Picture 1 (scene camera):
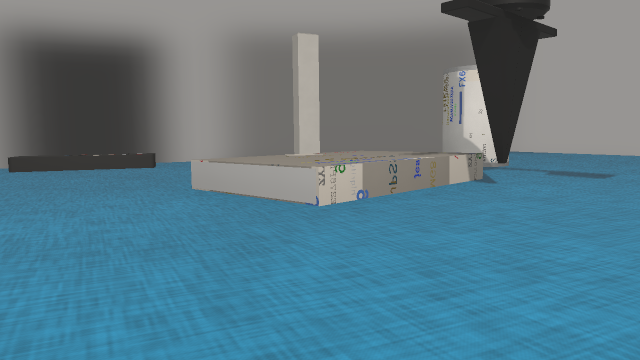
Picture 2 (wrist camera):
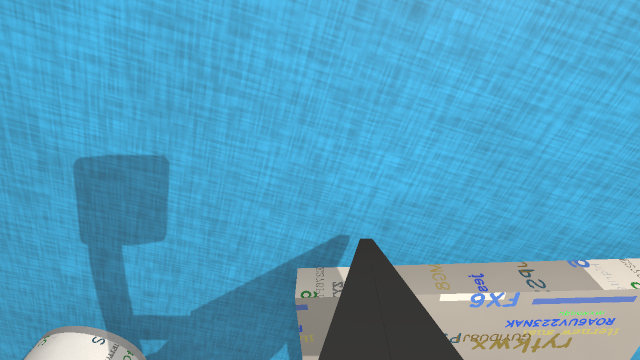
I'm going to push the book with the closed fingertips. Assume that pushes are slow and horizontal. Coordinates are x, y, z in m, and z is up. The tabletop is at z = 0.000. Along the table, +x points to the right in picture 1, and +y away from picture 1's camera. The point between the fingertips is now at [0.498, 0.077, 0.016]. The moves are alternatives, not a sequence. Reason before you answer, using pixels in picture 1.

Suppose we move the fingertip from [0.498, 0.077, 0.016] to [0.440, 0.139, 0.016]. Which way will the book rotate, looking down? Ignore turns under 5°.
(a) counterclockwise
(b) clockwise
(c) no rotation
Center of mass: [346, 169]
Path: [502, 163] to [405, 159]
Looking along the push, its line passes 0.063 m right of the center of mass.
Pushing on the right turns it counterclockwise.
Answer: a

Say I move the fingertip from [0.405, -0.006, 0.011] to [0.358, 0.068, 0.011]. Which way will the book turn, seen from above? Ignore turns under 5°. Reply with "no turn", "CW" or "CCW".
Center of mass: [346, 169]
Path: [390, 183] to [306, 172]
Looking along the push, its line passes 0.044 m left of the center of mass.
Pushing on the left turns it clockwise.
Answer: CW

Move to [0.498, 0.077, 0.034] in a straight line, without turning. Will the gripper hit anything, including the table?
Path of the gripper's tip: [502, 163] to [502, 138]
Height above the table: 0.016 m to 0.034 m
Nothing is in the way.
Answer: No

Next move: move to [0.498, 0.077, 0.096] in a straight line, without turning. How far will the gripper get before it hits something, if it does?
Path of the gripper's tip: [502, 163] to [505, 48]
Height above the table: 0.016 m to 0.096 m
Nothing is in the way.
Answer: All the way

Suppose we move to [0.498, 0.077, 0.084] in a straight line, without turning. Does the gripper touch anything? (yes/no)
Path of the gripper's tip: [502, 163] to [504, 66]
Height above the table: 0.016 m to 0.084 m
Nothing is in the way.
Answer: no
